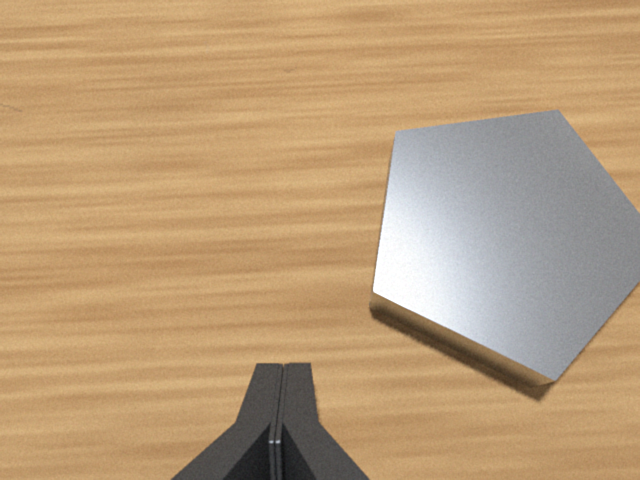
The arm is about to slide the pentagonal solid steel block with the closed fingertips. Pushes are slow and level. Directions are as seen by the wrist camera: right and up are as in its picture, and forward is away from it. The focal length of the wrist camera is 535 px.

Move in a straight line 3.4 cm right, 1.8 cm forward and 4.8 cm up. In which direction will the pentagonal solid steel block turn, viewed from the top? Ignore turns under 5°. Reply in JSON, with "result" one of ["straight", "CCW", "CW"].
{"result": "CW"}

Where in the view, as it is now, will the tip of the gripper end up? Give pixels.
[405, 215]

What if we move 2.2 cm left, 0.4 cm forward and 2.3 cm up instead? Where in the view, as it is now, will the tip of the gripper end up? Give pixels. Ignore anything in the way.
[204, 308]
